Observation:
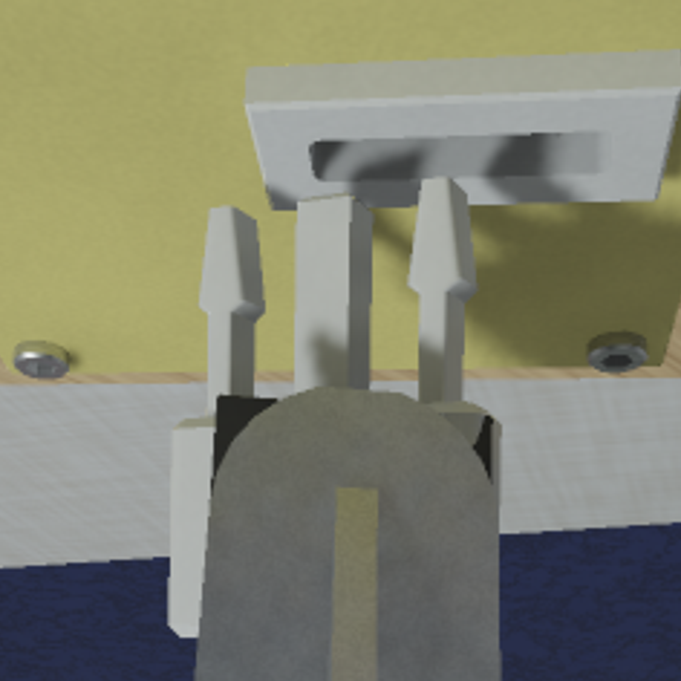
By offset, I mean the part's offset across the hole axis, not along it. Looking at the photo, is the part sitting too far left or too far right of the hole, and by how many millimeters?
Too far left, 10 mm
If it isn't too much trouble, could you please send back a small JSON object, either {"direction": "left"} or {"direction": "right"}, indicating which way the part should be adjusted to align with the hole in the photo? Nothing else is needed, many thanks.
{"direction": "right"}
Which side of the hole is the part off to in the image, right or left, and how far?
Left, 10 mm
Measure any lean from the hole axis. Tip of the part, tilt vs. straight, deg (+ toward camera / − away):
15°
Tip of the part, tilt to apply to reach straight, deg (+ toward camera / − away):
-15°
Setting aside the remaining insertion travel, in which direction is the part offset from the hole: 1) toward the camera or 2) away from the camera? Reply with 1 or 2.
2
